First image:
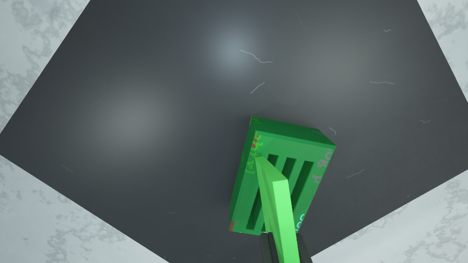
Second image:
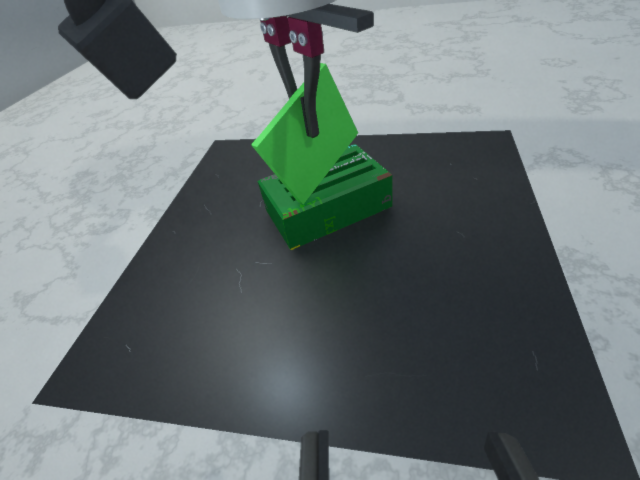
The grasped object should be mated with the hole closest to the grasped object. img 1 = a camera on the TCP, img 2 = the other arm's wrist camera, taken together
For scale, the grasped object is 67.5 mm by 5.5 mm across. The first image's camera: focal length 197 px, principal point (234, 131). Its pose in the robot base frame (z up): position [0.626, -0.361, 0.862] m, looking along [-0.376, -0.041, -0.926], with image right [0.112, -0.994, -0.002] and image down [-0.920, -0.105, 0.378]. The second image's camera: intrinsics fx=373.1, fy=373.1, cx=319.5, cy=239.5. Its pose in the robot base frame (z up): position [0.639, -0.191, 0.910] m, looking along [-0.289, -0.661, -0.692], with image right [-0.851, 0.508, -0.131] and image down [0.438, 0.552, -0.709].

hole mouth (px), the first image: (260, 195)
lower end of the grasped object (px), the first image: (266, 207)
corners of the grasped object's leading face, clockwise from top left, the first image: (254, 157), (263, 156), (278, 256), (269, 258)
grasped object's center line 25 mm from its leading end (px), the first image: (274, 225)
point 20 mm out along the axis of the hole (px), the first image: (264, 217)
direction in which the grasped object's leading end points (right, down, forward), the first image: [0.00, -0.01, 1.00]
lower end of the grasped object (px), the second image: (328, 167)
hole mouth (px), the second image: (334, 181)
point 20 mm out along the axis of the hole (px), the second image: (331, 158)
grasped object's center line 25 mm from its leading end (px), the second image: (314, 143)
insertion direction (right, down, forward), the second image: [0.13, 0.71, 0.69]
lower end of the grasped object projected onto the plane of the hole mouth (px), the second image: (330, 181)
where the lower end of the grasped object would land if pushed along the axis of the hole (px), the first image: (263, 194)

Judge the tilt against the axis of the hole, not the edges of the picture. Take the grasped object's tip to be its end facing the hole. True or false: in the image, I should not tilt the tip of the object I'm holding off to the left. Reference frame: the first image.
True

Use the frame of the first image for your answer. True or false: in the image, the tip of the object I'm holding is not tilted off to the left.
False

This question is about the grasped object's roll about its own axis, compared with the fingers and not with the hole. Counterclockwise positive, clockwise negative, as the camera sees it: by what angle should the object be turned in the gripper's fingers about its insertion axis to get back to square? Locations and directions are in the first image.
-9.1°

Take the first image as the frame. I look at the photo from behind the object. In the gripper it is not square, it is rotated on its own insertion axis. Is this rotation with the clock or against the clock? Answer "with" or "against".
against

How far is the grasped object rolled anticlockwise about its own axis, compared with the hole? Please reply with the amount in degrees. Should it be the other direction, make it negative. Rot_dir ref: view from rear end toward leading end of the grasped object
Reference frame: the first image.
20.2

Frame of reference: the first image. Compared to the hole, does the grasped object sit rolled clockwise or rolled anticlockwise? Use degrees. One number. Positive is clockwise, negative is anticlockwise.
-20.2

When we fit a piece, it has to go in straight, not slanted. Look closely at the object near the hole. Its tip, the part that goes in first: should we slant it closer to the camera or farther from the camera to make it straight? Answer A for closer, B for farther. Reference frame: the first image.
A

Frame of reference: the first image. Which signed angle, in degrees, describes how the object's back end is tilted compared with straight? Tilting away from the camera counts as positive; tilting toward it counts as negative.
-21.1°

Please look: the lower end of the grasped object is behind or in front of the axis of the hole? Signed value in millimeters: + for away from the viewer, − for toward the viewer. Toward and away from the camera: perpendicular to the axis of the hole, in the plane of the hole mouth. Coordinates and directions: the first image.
-0.9

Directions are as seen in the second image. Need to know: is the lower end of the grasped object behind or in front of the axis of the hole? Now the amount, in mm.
1.1 mm behind

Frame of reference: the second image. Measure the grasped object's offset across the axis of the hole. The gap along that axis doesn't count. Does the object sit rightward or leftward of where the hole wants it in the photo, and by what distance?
Leftward, 2.4 mm

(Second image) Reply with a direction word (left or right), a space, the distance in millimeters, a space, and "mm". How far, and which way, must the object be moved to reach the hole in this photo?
right 2.4 mm
